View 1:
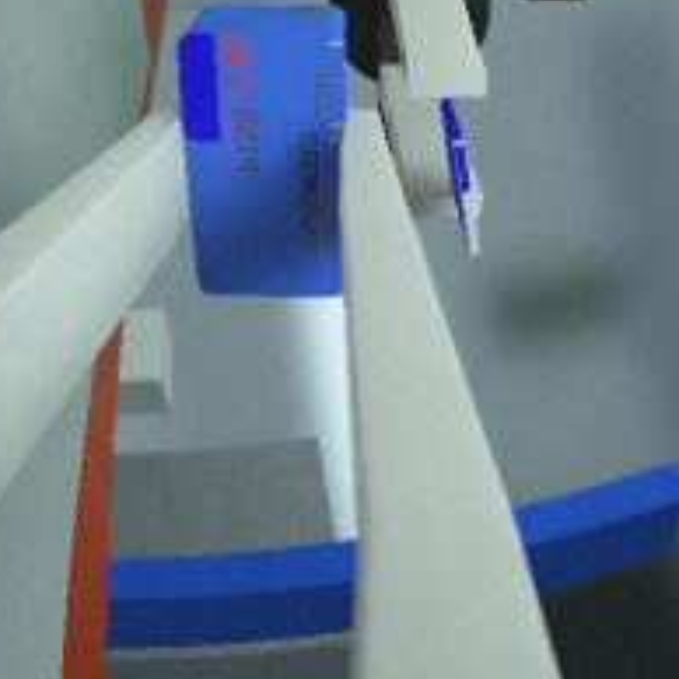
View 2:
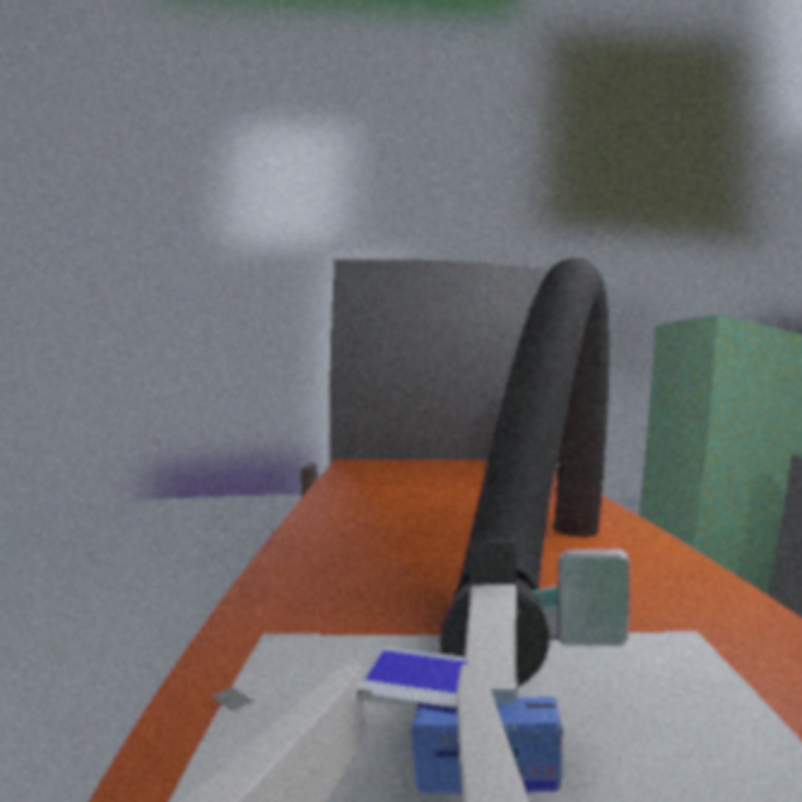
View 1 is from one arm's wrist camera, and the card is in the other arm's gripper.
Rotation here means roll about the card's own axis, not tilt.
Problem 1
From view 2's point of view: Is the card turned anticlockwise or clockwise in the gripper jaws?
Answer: Clockwise
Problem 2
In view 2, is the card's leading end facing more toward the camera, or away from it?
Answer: Away
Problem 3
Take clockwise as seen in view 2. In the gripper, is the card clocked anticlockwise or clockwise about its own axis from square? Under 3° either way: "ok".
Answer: Clockwise
